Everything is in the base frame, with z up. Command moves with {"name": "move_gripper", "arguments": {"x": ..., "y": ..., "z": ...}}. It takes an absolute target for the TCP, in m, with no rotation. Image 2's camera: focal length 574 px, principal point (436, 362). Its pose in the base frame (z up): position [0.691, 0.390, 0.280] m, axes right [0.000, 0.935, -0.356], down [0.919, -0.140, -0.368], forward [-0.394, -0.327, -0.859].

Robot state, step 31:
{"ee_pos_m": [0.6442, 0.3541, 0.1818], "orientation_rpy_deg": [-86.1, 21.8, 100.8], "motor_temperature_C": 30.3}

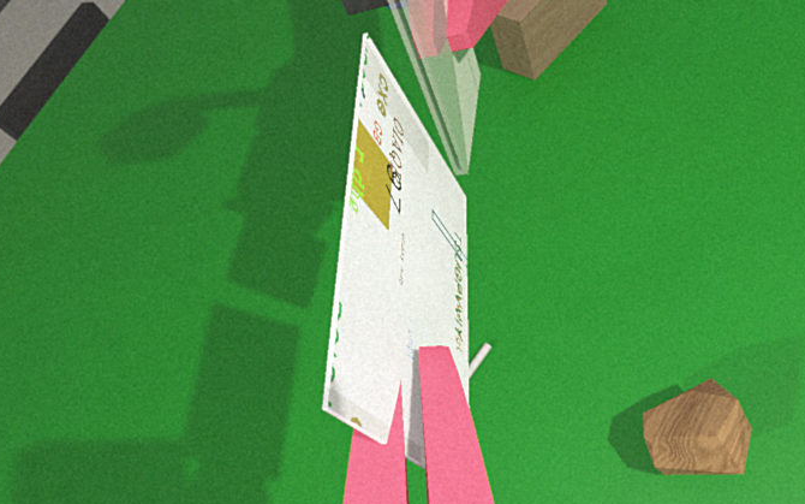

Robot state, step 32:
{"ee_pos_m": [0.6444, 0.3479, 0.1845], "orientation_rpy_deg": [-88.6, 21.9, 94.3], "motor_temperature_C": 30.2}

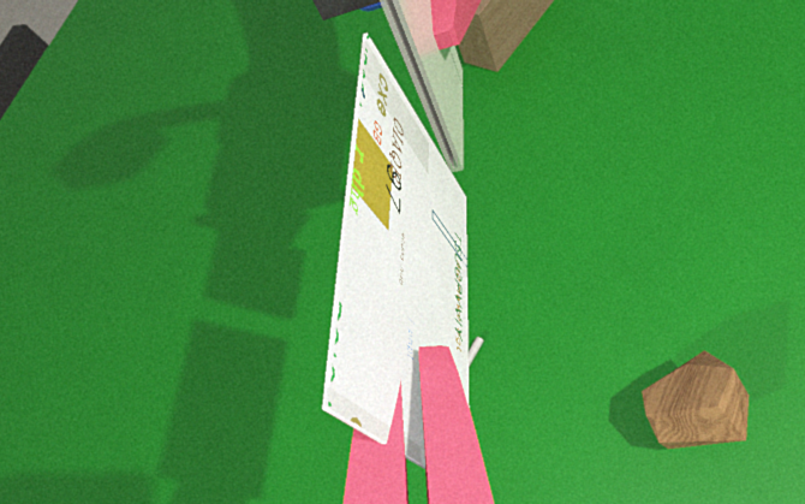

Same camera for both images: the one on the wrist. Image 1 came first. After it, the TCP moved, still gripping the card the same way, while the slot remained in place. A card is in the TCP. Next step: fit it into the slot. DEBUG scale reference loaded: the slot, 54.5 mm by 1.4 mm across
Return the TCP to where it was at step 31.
{"name": "move_gripper", "arguments": {"x": 0.6442, "y": 0.3541, "z": 0.1818}}
